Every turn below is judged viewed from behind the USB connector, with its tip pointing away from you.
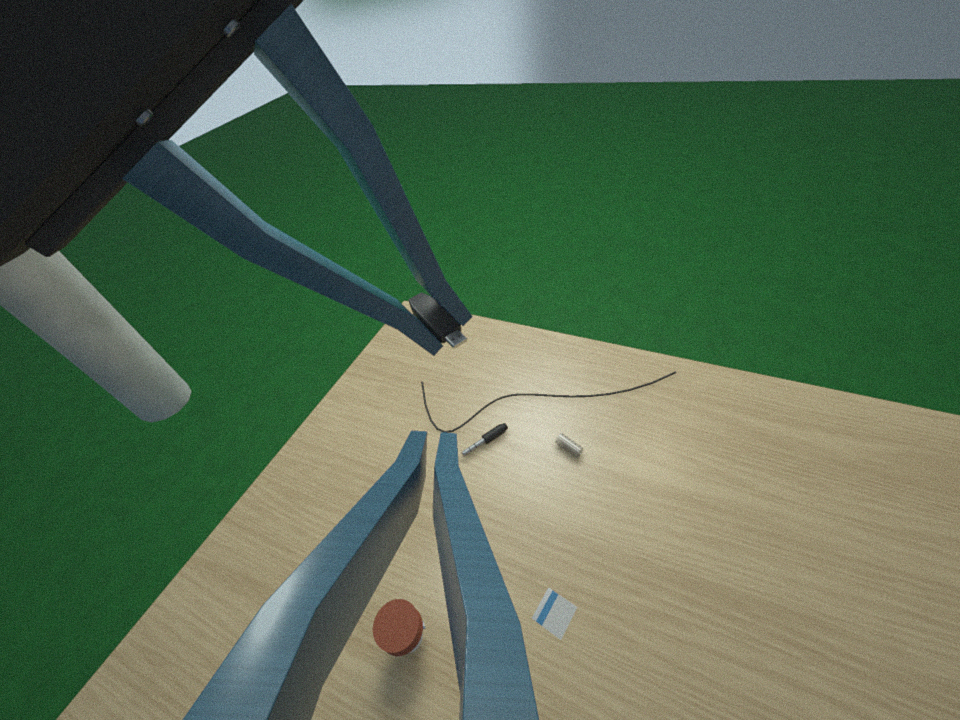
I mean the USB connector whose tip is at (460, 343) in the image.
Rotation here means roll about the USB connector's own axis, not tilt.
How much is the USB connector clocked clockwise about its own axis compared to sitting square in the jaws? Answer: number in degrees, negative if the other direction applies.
-24
